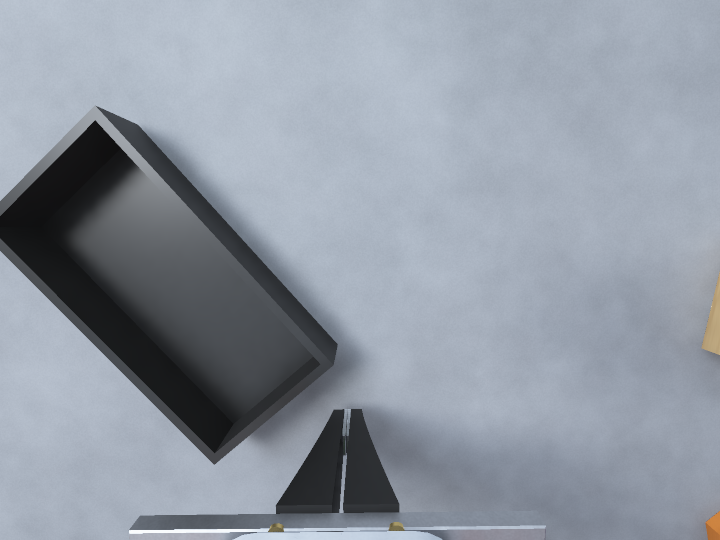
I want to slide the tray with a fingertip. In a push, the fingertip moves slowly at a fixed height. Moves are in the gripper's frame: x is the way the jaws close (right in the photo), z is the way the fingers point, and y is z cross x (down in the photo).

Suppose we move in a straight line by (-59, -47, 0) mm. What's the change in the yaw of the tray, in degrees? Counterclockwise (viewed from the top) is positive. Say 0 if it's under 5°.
0
